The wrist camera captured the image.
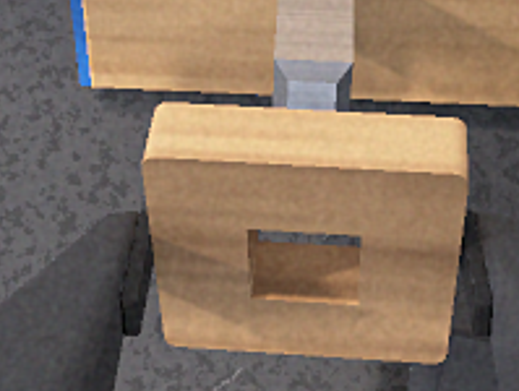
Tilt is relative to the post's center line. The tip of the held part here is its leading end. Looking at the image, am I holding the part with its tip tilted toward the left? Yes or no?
No

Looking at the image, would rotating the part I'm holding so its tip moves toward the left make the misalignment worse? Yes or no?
No

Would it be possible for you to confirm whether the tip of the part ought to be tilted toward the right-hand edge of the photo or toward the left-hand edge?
It ought to be tilted toward the left-hand edge.

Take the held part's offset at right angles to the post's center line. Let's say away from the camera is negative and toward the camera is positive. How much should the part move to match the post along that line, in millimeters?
-3.5 mm

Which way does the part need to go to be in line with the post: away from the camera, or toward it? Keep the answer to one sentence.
It needs to go away from the camera.

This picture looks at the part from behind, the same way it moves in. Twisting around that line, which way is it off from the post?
Counterclockwise.
